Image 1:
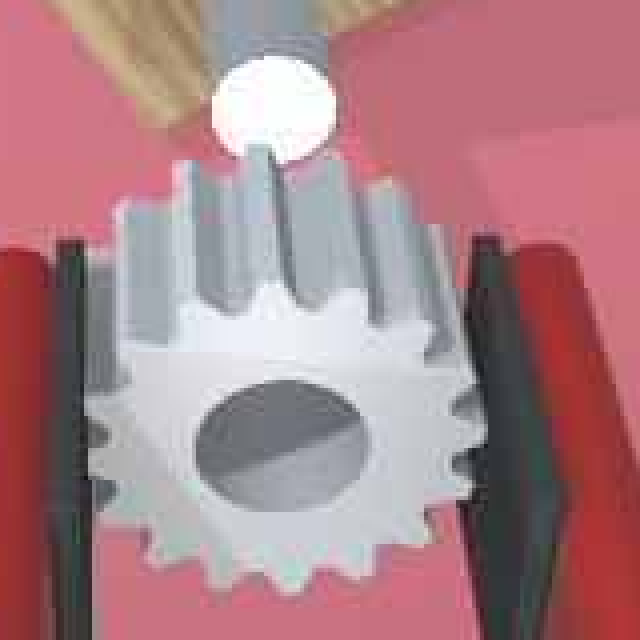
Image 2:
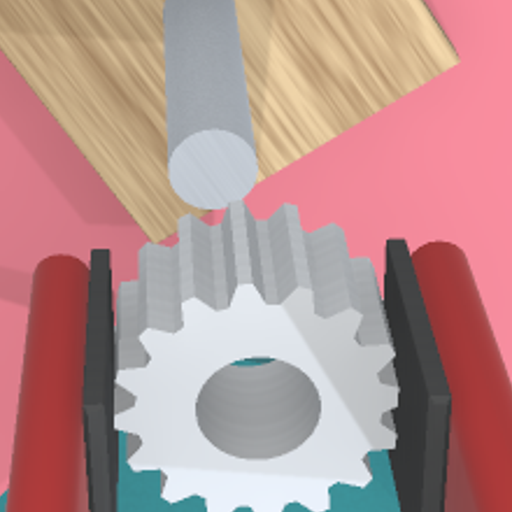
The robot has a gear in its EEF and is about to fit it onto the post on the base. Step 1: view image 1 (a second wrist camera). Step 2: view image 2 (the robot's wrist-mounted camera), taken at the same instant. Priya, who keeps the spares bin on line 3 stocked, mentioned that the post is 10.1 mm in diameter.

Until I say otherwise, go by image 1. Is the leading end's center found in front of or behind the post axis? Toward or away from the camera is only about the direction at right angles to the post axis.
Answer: In front
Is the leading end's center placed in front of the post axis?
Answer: Yes
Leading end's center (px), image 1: (267, 301)
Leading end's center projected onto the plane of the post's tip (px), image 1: (246, 89)
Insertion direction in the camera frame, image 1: [-0.03, -0.73, 0.69]
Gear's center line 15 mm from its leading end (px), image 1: (281, 443)
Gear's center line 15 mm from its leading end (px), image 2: (257, 406)
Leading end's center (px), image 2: (248, 318)
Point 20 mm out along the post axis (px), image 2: (220, 257)
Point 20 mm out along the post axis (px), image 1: (291, 252)
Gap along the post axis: 29 mm
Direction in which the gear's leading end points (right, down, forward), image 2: [0.06, -0.50, 0.86]
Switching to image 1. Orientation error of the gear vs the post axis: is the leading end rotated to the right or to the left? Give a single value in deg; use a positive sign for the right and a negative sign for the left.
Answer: 0
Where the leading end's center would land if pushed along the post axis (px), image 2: (233, 185)
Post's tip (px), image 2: (213, 170)
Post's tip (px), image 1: (273, 111)
